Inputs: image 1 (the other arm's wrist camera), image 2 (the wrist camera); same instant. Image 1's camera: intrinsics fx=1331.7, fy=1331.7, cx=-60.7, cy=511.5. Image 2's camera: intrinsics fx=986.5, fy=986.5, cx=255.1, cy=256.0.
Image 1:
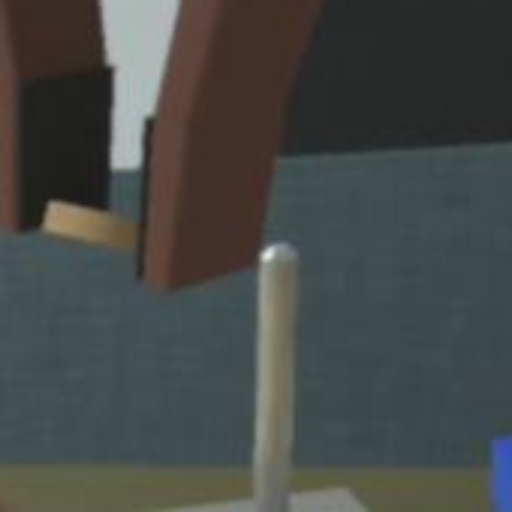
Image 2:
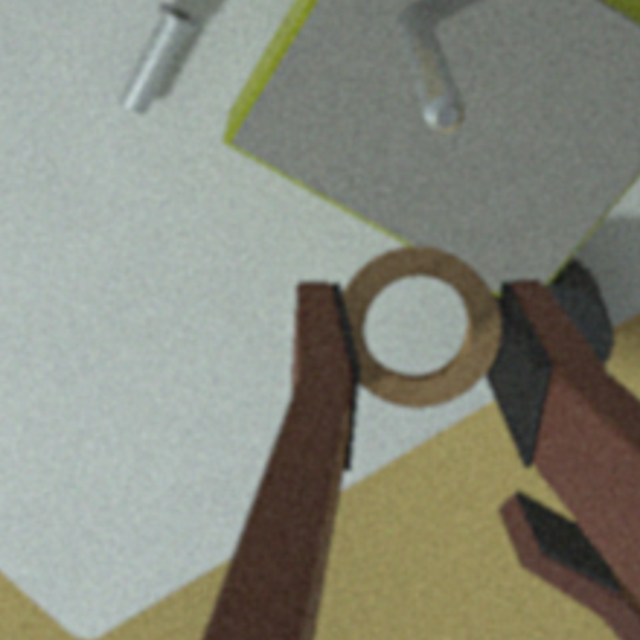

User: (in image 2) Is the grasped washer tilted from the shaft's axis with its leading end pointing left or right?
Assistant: left

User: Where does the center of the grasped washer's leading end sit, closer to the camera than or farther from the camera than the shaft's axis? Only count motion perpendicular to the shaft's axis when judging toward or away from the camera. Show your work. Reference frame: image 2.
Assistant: Image 2: leading end at (414, 323), shaft at (446, 117)
Image 1: leading end at (124, 249), shaft at (279, 246)
Let g be the gap along the axis, d the offset away from image 2's camera, and s the offset to the right in image 2
s ≈ -12.0 mm
In image 2 it looks 29.8 mm out along the axis: 0.38 g + 0.92 d + 0.1 s = 29.8
In image 1 it looks -0.1 mm out along the axis: 0.97 g - 0.24 d - 0.1 s = -0.1
Solving: g = 6.3 mm, d = 31.1 mm
=> farther

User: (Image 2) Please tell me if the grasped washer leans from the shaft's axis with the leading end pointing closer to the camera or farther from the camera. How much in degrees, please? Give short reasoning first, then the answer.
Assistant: Leading end at (414, 323)
10 mm back along its center line: (423, 336)
If it were straight, that would be at (420, 359)
The difference has a component of 18.8 px closer to the camera
At about 5.43 px/mm, that's 18.8 / 5.43 = 3.5 mm
Its rear end leans asin(3.5 / 10) = 20° that way, so its leading end points farther from the camera
=> 20 deg farther
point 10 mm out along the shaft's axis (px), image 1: (281, 186)
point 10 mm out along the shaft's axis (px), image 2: (455, 142)
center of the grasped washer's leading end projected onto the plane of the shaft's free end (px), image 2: (411, 303)
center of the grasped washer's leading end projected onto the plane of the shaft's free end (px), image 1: (124, 289)
